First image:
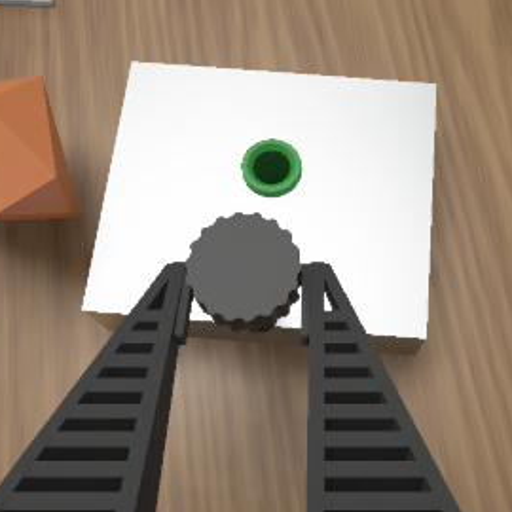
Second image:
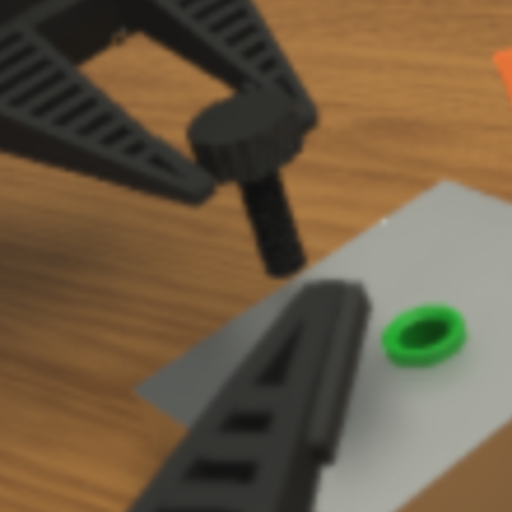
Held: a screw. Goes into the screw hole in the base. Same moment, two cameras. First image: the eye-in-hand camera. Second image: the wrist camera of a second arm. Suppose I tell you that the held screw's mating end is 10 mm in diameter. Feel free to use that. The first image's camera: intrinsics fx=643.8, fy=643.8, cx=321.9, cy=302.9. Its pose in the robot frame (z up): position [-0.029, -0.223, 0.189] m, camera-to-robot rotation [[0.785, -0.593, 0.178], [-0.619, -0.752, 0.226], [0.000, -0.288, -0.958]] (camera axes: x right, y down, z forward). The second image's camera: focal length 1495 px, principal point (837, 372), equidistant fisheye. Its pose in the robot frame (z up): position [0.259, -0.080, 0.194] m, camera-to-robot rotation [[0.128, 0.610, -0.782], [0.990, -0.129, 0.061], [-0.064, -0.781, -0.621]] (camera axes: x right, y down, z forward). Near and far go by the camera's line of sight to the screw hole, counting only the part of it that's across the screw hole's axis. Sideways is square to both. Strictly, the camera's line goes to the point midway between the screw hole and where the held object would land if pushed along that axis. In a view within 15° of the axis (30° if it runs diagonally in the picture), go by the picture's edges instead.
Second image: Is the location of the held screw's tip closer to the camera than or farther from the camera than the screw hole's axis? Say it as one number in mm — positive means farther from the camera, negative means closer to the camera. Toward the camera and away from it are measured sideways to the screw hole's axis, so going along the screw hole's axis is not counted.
38

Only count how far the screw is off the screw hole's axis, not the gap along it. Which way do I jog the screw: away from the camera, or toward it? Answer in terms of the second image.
toward

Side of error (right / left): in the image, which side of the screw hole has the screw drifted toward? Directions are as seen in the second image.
Left

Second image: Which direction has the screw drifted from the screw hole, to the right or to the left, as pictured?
It has drifted to the left.
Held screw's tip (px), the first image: (260, 315)
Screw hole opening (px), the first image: (271, 164)
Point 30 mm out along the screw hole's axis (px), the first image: (261, 102)
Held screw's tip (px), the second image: (286, 267)
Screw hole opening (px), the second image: (422, 328)
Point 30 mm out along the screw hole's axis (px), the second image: (387, 202)
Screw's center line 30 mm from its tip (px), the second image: (249, 149)
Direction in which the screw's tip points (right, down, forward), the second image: [0.06, 0.78, 0.62]
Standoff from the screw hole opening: 1 mm
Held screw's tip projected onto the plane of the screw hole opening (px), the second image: (287, 271)
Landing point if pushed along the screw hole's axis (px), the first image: (260, 316)

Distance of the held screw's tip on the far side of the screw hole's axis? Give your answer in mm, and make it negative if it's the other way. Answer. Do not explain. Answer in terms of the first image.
-43

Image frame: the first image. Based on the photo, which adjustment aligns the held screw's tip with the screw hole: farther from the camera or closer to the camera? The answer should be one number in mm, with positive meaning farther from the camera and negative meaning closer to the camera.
43
